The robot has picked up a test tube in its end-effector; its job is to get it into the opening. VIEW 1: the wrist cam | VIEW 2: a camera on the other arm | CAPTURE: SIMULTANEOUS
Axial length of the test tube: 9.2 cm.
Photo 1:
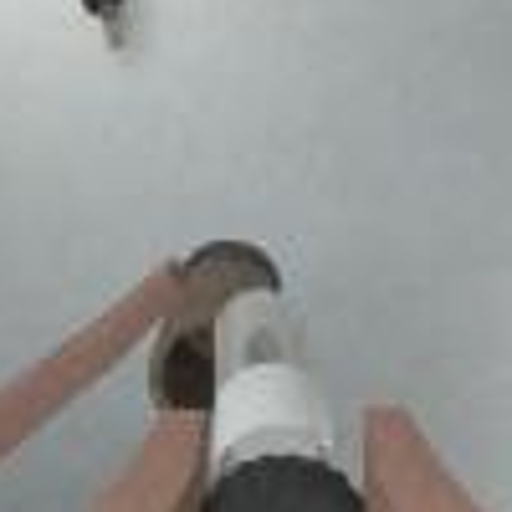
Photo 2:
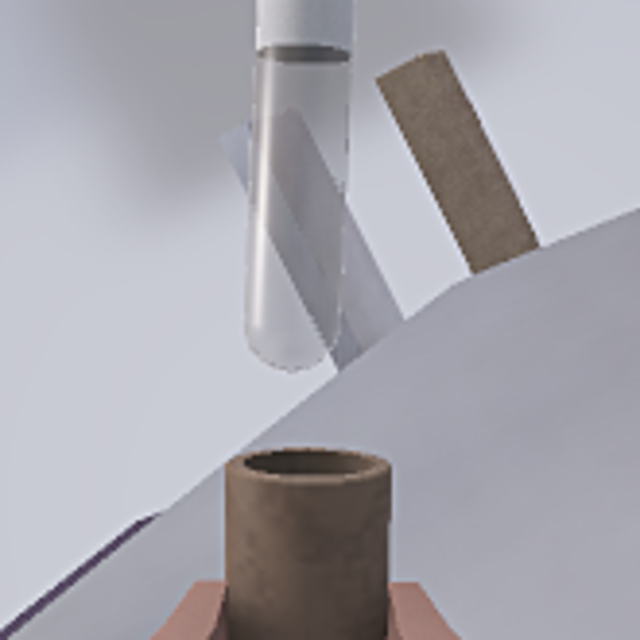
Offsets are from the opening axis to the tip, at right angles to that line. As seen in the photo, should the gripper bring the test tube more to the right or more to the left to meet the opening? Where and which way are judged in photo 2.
It should bring it more to the right.
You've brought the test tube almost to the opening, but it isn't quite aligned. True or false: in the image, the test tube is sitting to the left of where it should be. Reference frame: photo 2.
True
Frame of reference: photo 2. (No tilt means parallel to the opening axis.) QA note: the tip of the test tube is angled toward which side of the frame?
Left
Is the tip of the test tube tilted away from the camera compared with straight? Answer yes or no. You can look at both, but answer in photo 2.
no
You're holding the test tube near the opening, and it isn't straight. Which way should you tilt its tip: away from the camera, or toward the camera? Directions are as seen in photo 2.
away
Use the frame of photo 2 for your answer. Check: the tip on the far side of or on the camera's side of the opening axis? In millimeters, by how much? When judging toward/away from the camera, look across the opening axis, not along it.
Far side, 13.5 mm
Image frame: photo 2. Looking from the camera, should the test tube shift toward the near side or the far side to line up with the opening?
Near side
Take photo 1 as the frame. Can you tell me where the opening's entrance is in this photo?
(214, 376)
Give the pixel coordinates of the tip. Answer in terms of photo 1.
(259, 324)
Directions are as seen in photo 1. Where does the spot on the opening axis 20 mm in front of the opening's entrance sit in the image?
(208, 415)
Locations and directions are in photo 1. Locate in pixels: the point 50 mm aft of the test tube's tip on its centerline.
(271, 428)
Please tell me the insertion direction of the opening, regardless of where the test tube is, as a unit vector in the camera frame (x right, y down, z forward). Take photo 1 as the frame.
[-0.02, -0.27, 0.96]
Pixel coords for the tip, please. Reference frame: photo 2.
(289, 370)
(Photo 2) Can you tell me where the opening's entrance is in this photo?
(308, 462)
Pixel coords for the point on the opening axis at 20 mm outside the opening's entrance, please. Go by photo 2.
(310, 311)
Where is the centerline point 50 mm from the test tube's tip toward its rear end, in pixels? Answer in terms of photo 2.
(305, 26)
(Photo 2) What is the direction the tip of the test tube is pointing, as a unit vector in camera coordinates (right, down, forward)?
[-0.05, 0.98, 0.21]
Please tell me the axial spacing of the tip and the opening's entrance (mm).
10.7 mm
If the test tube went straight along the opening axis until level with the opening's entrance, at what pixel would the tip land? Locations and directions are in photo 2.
(288, 443)
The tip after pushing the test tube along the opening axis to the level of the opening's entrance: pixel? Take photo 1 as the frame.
(260, 308)
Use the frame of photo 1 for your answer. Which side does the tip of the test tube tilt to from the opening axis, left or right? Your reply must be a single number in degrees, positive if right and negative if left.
-2
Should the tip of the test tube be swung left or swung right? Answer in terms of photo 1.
It should be swung right.
